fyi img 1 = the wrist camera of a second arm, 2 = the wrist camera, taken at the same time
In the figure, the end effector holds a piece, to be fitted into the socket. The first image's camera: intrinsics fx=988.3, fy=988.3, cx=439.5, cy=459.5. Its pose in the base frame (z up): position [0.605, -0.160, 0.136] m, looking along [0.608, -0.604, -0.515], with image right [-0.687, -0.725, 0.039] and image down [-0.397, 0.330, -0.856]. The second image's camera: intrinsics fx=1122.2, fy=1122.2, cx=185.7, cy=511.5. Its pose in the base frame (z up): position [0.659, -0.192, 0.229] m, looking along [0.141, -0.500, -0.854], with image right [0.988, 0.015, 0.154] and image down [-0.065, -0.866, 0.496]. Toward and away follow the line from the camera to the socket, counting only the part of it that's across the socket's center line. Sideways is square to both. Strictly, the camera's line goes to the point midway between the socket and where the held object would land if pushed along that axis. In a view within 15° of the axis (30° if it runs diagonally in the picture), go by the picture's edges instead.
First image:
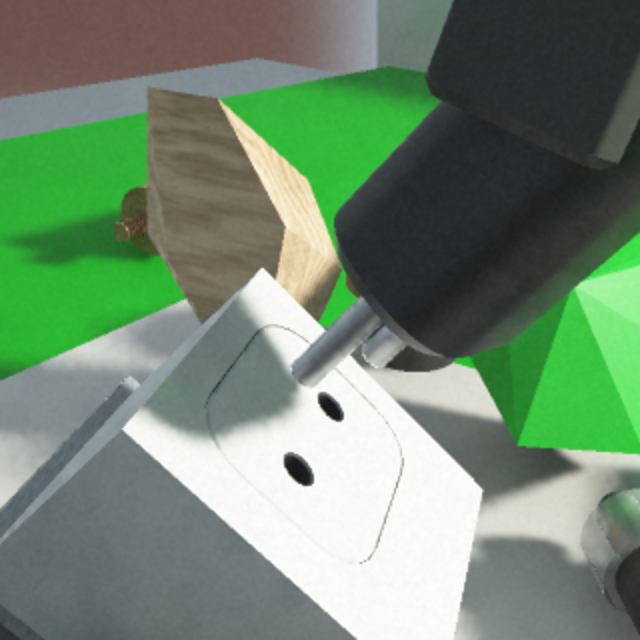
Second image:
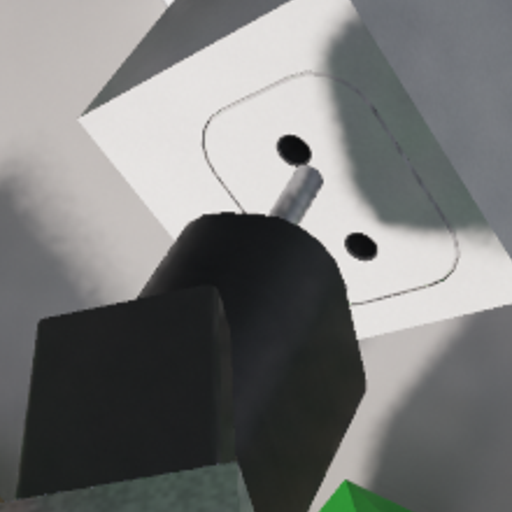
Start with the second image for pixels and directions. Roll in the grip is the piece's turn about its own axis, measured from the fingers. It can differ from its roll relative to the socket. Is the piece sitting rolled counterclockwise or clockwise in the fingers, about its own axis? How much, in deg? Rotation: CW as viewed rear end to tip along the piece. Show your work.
Across its tip, its midline runs from (309, 232) to (336, 233)
Square in the fingers, that would run from (309, 231) to (336, 233)
So it's rolled about 2° counterclockwise
Final answer: counterclockwise, 2 degrees
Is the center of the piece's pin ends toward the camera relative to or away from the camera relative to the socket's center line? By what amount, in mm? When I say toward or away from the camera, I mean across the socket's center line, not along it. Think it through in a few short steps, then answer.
The second image: tip at (323, 232), socket at (328, 200)
The first image: tip at (338, 366), socket at (315, 436)
Let g be the gap along the axis, d the offset away from the second image's camera, and s the offset to the right in the second image
s ≈ 1.8 mm
In the second image it looks 4.2 mm out along the axis: 0.71 g + 0.7 d - 0.01 s = 4.2
In the first image it looks -5.5 mm across the axis (down is positive): 0.72 d - 0.69 s = -5.5
Solving: g = 11.8 mm, d = -5.9 mm
Final answer: toward, 5.9 mm
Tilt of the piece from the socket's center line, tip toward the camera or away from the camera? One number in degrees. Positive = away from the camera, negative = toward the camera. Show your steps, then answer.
If it were straight, the piece would be seen about 47° from end-on
It's seen about 44° from end-on
Its rear end leans 47 - 44 = 3° toward the camera, so its tip points away from the camera
Final answer: 3
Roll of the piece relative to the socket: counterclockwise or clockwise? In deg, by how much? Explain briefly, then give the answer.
Across its tip, its midline runs from (309, 232) to (336, 233)
Matched to the socket, that would run from (312, 237) to (334, 228)
So it's rolled about 23° clockwise
Final answer: clockwise, 23 degrees
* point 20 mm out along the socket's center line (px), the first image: (411, 358)
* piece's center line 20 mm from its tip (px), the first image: (436, 274)
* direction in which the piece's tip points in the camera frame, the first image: [-0.69, 0.56, 0.46]
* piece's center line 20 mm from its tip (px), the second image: (270, 326)
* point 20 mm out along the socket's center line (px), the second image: (275, 288)
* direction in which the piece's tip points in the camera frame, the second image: [0.42, -0.75, 0.51]
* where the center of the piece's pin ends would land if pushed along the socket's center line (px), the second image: (353, 181)
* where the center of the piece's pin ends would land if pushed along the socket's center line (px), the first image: (284, 413)
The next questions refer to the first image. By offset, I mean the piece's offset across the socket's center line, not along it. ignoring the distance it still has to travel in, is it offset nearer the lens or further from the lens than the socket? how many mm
nearer the lens, 2.6 mm
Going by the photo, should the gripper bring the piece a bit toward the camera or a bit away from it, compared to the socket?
A bit away from the camera, 2.6 mm.
